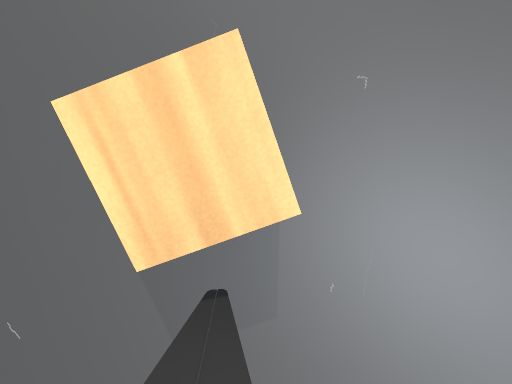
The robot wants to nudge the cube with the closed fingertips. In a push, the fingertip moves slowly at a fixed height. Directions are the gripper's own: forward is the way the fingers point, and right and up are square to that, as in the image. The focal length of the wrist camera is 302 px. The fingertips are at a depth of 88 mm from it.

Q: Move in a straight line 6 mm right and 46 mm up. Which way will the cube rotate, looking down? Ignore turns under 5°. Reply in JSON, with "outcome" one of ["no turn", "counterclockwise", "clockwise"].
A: {"outcome": "counterclockwise"}

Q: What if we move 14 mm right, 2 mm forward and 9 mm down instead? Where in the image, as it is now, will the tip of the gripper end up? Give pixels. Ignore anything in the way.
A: (265, 313)

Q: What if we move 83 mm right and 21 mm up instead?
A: (507, 215)

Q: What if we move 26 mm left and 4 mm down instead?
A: (127, 310)

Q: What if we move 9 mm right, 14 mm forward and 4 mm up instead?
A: (248, 258)

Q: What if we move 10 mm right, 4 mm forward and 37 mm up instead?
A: (246, 166)
